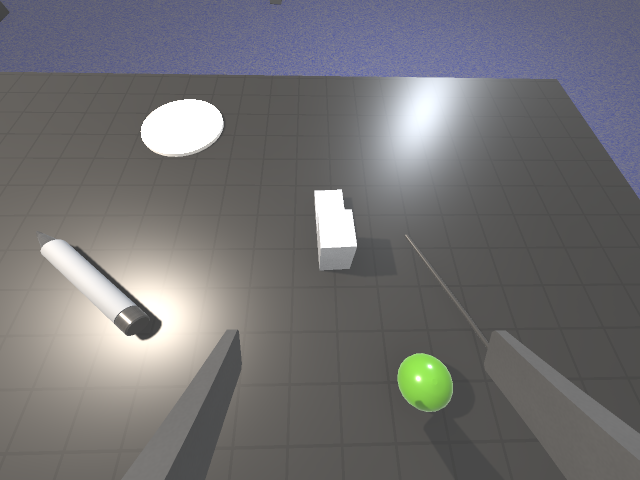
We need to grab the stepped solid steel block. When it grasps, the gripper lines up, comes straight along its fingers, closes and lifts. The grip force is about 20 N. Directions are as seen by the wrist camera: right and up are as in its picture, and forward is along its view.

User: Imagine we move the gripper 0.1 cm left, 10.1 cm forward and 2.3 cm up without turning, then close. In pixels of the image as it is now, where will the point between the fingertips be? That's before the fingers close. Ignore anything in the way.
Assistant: (340, 262)

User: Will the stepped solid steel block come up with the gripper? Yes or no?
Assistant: No
